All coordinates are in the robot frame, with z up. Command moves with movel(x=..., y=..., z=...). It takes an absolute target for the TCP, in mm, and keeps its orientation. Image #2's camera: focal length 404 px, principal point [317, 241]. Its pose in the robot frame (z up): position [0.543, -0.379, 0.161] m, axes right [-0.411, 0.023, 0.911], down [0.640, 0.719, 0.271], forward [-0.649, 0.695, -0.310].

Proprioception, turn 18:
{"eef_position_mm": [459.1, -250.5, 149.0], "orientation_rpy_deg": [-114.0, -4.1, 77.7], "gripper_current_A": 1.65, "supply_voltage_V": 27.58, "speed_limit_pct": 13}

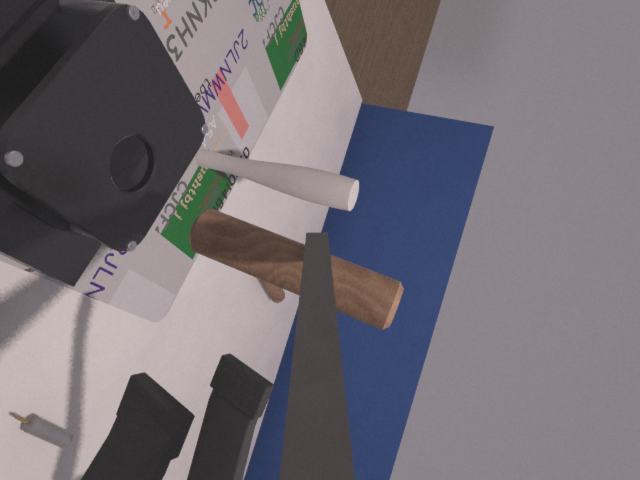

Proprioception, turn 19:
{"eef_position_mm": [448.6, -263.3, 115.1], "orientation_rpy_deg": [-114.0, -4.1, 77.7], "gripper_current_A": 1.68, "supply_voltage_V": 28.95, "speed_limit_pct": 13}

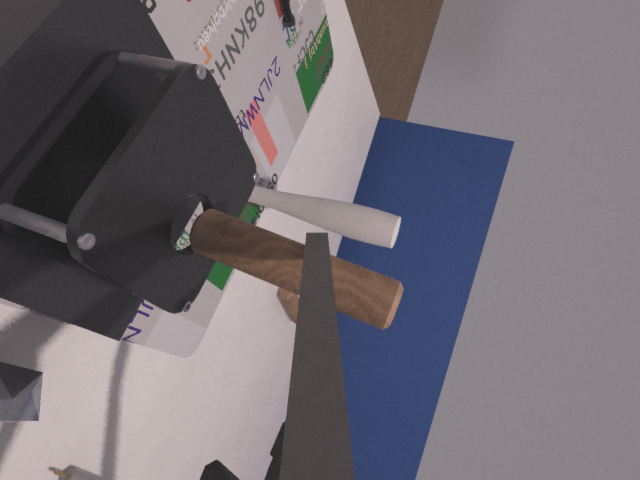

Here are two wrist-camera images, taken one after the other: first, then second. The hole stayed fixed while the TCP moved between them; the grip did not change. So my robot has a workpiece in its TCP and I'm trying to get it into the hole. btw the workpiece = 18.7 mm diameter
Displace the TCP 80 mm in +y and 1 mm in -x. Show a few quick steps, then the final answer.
Now at [448.6, -263.3, 115.1]
Move by [-1.0, 80.0, 0.0]
x: 448.6 - 1.0 = 447.6
y: -263.3 + 80.0 = -183.3
z: 115.1 + 0.0 = 115.1
Answer: movel(x=447.6, y=-183.3, z=115.1)

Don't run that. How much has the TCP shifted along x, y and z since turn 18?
[-10.5, -12.8, -33.9]

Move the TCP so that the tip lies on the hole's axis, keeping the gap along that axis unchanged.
movel(x=450.2, y=-266.6, z=115.1)

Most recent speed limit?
13%
